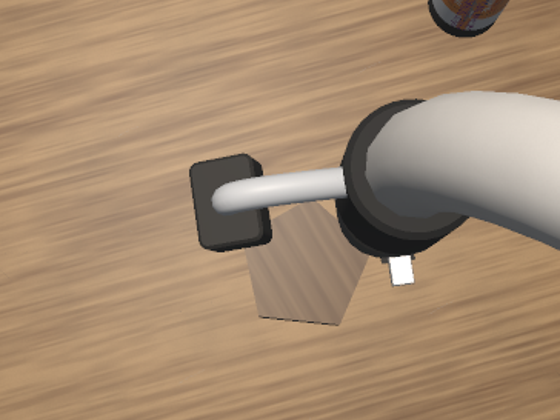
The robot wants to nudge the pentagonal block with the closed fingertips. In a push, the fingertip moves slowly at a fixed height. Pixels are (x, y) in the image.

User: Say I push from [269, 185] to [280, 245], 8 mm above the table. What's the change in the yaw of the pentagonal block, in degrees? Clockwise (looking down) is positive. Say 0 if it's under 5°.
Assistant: -11
